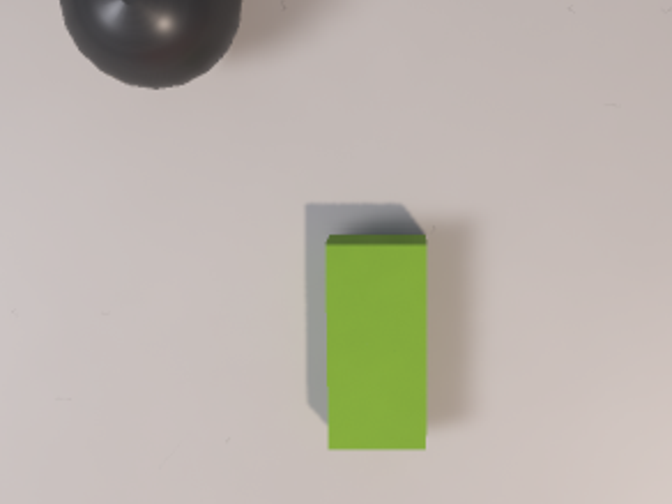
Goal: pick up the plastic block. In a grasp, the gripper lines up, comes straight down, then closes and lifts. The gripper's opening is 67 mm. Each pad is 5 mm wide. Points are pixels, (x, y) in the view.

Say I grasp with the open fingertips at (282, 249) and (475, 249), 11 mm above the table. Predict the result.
It's held firmly, and lifts cleanly.
